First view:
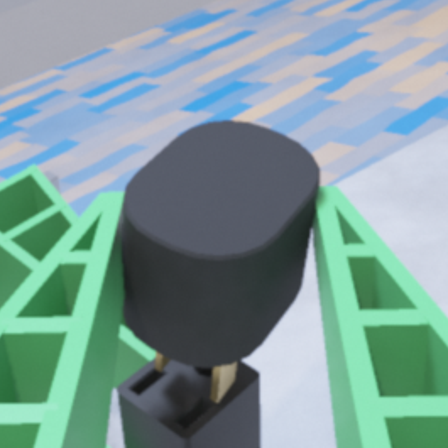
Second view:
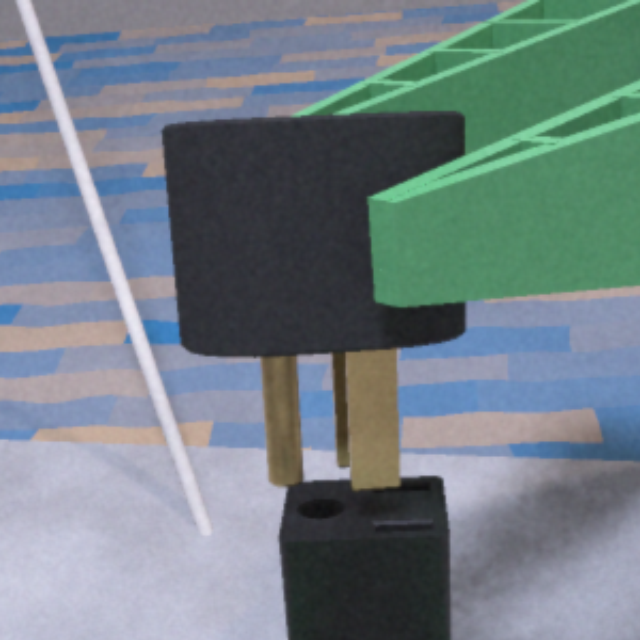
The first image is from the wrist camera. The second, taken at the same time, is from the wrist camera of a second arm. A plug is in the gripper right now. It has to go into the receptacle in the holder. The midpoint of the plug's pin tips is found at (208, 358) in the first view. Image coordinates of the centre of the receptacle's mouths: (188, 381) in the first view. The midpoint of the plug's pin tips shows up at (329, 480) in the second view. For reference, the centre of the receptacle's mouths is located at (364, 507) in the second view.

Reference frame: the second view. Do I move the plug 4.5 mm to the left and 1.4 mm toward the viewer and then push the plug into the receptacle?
No. That move goes the wrong way. Tilt the plug's tail end 8° toward the viewer, pivoting on its tip. Turn it 11° clockwise, as seen from its tail end. Shift the plug 4.5 mm to the right and 1.4 mm toward the viewer. Then push it straight in.
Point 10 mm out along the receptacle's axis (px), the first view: (186, 343)
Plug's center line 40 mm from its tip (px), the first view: (222, 205)
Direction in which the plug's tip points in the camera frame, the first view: [-0.06, 0.80, 0.59]
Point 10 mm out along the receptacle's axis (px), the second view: (360, 437)
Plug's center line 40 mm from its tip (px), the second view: (314, 165)
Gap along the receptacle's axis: 3.6 mm
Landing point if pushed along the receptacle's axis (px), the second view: (331, 504)
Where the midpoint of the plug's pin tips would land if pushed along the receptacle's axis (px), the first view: (208, 371)
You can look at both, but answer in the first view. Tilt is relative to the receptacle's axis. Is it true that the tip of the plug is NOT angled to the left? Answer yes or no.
no
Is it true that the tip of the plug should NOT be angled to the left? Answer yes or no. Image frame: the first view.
yes
